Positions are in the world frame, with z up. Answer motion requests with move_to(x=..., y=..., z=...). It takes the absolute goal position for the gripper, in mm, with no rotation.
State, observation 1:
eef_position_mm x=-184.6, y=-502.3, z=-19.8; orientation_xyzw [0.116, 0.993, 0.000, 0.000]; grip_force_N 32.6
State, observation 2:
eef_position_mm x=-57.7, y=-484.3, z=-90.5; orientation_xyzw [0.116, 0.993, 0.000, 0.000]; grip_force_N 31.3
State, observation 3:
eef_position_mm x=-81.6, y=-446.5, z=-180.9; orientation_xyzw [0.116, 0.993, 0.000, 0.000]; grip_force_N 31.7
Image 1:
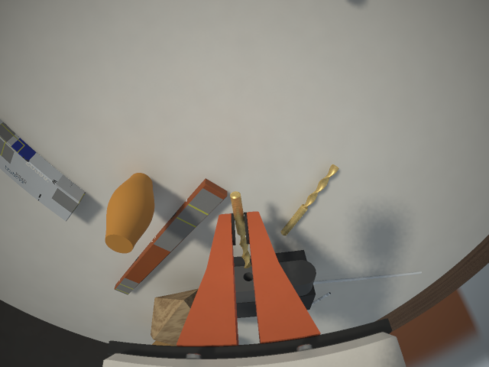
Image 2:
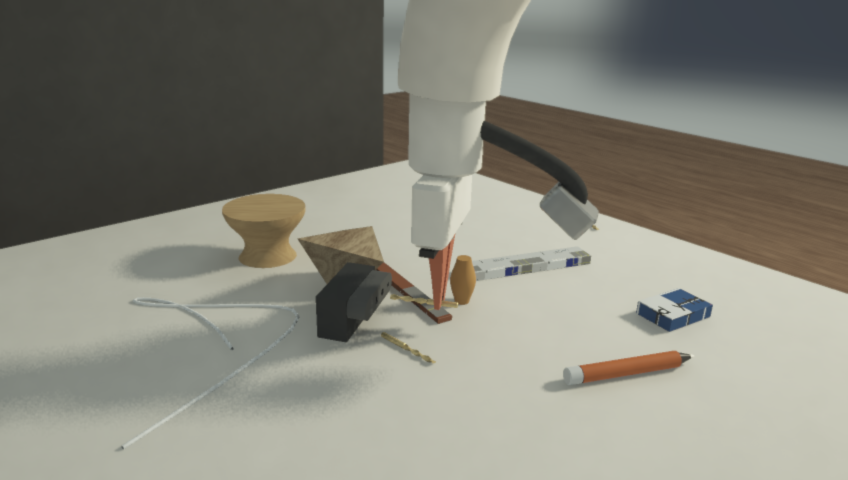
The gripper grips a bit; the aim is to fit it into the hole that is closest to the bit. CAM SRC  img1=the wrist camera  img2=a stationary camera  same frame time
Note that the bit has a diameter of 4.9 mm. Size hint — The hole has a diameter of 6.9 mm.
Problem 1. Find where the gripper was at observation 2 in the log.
x=-57.7, y=-484.3, z=-90.5
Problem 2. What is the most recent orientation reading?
[0.116, 0.993, 0.000, 0.000]
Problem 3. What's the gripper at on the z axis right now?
-180.9 mm
